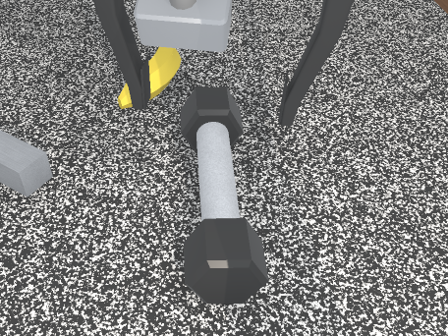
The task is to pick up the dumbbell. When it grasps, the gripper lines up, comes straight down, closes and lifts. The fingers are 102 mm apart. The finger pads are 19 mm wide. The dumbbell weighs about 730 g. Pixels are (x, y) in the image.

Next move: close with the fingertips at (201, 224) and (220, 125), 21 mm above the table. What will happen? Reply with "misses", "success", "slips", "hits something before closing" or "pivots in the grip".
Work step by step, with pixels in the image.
Way in: a finger hits the dumbbell at (228, 103).
Answer: hits something before closing
